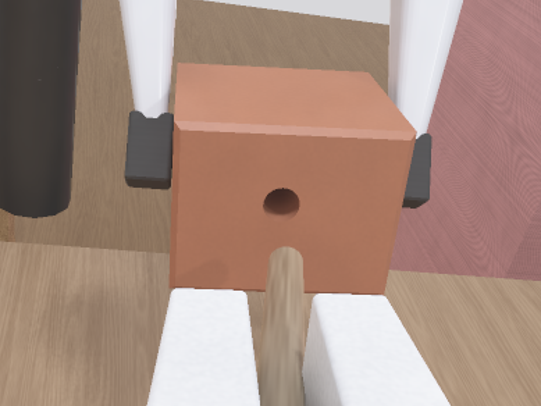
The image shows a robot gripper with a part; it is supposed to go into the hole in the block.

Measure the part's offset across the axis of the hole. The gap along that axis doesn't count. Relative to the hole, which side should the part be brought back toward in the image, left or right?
Right
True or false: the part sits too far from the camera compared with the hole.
True
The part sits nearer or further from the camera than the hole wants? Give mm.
Further, 5.3 mm.
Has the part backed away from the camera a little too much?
Yes
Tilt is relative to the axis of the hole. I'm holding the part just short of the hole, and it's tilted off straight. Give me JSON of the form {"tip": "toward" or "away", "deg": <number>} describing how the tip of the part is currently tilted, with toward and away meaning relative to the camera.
{"tip": "away", "deg": 8}
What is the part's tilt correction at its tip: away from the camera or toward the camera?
The tip needs 8° toward the camera.
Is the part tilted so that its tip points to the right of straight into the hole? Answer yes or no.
yes
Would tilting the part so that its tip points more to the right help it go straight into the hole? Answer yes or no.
no
